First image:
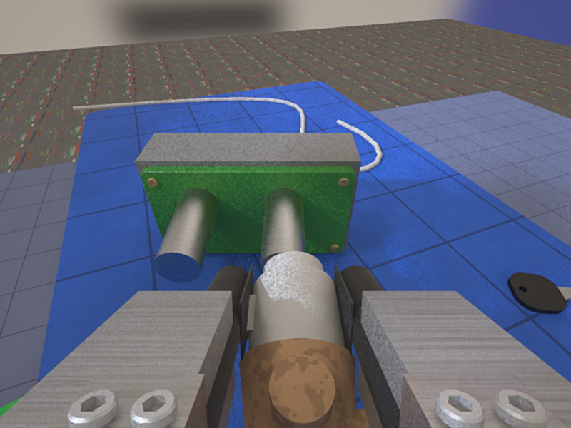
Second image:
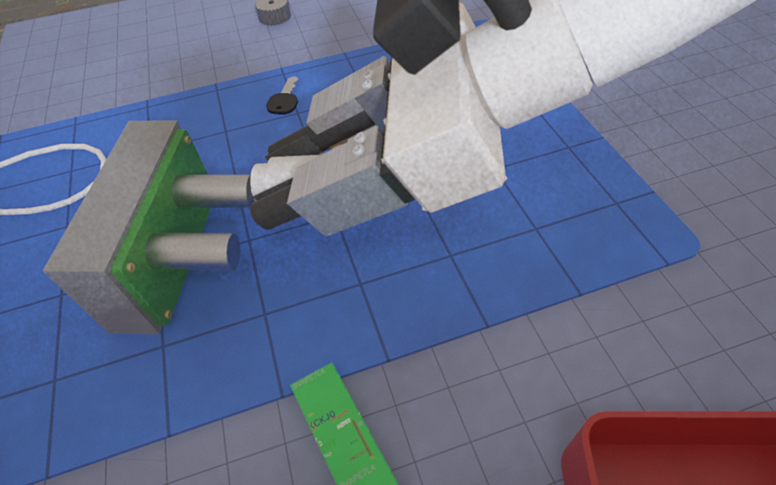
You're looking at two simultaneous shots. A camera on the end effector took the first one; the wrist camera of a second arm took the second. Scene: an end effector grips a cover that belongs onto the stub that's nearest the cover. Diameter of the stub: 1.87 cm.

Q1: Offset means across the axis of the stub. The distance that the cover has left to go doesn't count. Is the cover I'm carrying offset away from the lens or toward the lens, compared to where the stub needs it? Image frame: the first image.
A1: It's offset toward the lens.

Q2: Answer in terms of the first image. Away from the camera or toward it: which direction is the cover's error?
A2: Toward the camera.

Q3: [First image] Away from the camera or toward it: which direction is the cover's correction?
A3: Away from the camera.

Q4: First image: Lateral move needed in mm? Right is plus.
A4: -3.8 mm

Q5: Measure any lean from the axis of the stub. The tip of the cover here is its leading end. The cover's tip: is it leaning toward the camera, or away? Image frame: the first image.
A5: away

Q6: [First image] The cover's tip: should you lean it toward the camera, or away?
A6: toward

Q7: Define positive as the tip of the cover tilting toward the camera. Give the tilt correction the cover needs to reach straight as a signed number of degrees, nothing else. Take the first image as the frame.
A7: 2.5
